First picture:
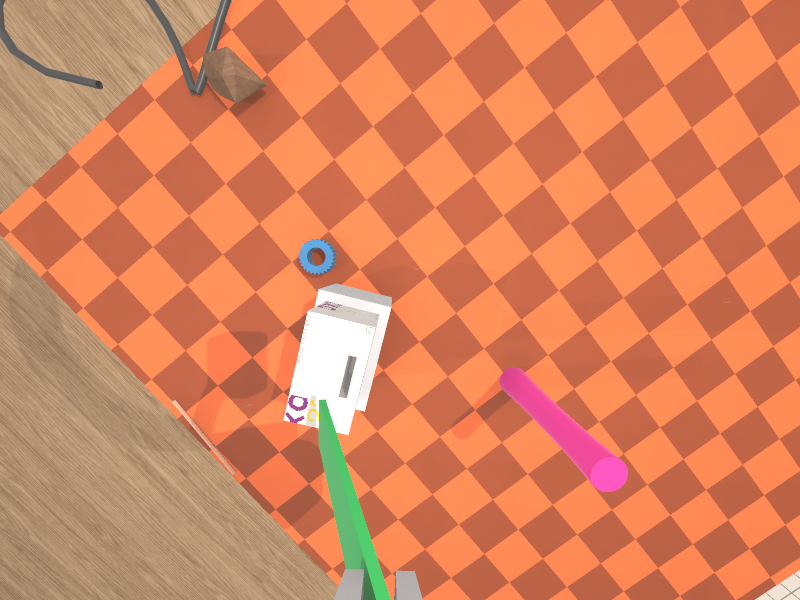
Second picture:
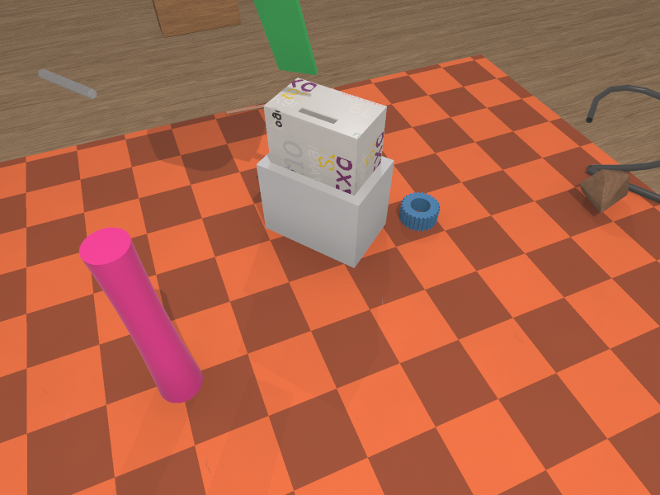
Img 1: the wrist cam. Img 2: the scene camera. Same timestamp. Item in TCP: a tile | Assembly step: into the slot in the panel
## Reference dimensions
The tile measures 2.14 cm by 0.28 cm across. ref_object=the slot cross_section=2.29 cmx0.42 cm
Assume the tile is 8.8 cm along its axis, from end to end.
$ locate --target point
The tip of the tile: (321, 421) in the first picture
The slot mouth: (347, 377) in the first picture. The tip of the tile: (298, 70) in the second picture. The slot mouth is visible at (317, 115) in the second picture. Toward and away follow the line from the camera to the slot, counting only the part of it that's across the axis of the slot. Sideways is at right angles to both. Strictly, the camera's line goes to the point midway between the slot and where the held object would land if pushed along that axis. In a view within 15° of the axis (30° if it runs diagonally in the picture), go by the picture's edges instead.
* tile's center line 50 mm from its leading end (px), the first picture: (345, 509)

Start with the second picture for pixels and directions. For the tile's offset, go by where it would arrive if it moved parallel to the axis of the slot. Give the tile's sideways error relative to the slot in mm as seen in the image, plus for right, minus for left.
-10 mm
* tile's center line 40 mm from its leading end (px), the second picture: (278, 9)
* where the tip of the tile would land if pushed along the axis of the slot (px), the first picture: (330, 401)

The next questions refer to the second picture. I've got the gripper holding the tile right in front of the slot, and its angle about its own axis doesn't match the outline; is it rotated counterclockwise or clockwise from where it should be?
It's rotated 11° counterclockwise from where it should be.

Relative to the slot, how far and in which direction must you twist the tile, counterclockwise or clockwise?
Twist it 11° clockwise.
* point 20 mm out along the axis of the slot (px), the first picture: (340, 394)

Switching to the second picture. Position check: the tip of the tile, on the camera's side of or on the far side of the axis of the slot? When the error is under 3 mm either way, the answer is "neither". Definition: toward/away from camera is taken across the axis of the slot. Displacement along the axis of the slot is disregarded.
far side

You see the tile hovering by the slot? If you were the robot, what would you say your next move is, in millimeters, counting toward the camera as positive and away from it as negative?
+13 mm
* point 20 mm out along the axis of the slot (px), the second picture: (316, 81)
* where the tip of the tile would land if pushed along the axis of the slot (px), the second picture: (299, 102)

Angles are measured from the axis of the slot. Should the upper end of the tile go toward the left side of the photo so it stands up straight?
No

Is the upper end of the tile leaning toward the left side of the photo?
Yes

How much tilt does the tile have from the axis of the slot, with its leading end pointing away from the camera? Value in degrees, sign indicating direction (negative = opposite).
19

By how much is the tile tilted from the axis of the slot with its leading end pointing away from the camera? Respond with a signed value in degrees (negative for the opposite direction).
19
